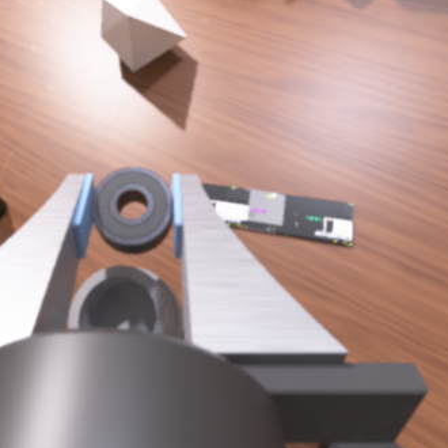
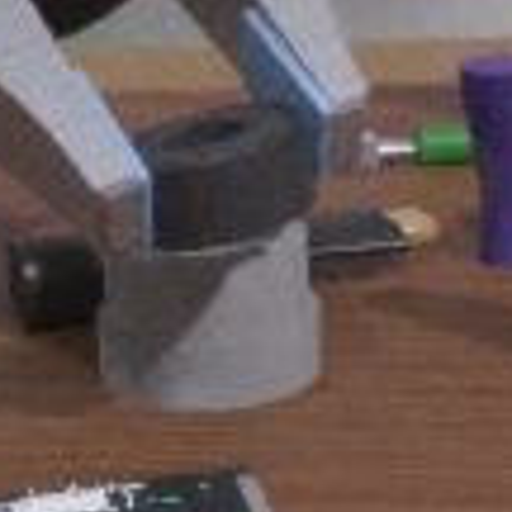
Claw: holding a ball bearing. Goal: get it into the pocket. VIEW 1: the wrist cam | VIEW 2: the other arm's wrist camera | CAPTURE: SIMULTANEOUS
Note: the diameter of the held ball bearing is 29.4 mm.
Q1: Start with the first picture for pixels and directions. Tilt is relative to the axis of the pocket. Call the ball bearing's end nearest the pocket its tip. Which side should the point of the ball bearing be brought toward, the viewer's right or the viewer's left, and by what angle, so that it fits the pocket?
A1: The viewer's right, 11°

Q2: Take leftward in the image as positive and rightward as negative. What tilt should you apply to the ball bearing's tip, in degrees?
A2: -11°

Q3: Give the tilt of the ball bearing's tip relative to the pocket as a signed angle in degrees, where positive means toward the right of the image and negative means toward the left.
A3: -11°

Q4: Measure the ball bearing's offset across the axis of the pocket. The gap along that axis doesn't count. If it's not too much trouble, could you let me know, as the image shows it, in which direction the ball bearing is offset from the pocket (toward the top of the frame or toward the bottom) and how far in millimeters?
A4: Toward the top of the frame, 35 mm

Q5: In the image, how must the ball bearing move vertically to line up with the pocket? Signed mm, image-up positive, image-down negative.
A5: -35 mm

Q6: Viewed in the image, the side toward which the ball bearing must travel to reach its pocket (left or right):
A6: Left
